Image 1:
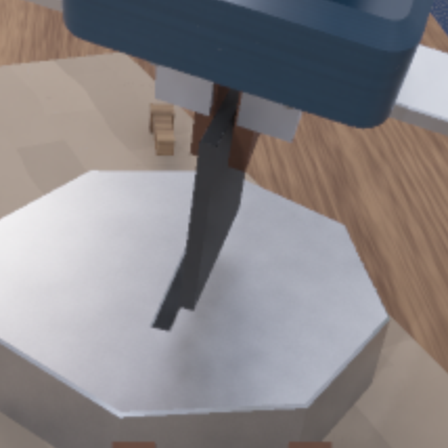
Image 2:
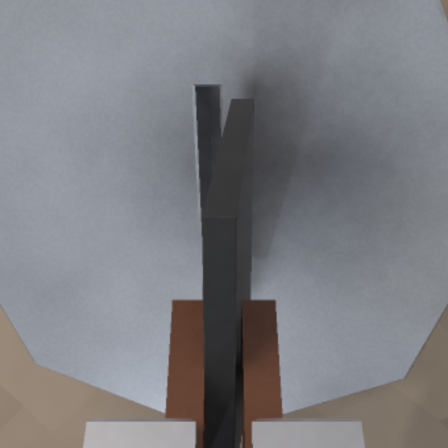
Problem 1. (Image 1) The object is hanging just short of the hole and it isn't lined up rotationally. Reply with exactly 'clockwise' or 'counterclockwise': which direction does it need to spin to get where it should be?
counterclockwise
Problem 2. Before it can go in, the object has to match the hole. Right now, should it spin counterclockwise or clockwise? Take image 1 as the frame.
counterclockwise
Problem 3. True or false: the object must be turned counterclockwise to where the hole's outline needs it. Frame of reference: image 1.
True
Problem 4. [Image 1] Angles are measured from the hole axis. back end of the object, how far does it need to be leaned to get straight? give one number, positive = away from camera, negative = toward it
+2°
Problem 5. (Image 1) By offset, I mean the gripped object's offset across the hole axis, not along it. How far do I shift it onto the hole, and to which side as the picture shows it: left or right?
8.1 mm to the left
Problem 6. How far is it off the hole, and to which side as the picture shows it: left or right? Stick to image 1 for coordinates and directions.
8.1 mm to the right
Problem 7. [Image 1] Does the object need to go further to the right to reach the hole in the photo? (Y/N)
N
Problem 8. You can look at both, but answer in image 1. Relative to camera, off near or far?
Near
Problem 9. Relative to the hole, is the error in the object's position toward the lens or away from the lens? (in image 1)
Toward the lens
